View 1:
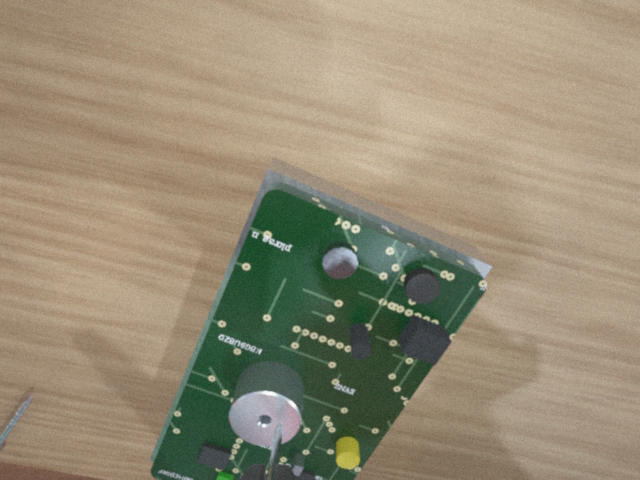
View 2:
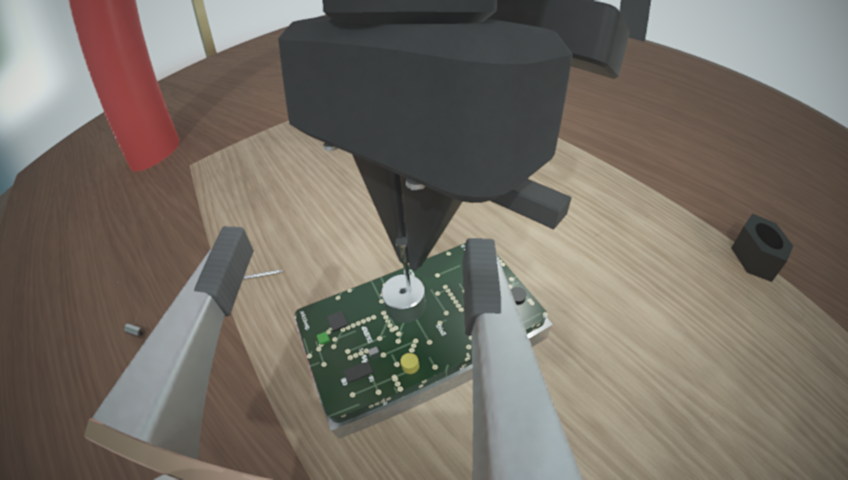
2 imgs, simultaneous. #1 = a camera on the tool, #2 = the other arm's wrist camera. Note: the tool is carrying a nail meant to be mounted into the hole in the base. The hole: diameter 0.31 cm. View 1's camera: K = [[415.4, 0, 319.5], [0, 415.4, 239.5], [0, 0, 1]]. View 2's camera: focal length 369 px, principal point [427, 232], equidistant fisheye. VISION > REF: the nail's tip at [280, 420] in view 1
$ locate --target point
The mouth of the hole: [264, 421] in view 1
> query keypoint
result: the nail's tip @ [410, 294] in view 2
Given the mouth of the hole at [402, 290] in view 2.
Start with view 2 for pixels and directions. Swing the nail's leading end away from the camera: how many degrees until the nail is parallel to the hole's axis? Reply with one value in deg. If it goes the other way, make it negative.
1
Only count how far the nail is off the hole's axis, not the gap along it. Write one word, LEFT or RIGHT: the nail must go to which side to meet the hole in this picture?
LEFT
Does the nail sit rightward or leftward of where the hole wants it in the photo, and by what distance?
Rightward, 2.8 mm
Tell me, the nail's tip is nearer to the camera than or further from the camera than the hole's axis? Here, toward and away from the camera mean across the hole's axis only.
Nearer
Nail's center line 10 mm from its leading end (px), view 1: [275, 456]
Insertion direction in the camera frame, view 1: [0.01, -0.39, 0.92]
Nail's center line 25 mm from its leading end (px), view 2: [403, 250]
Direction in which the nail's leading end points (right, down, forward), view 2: [0.06, 0.74, 0.67]
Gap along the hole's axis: 0.2 mm
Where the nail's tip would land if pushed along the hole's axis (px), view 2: [410, 294]
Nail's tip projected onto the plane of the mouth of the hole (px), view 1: [280, 419]
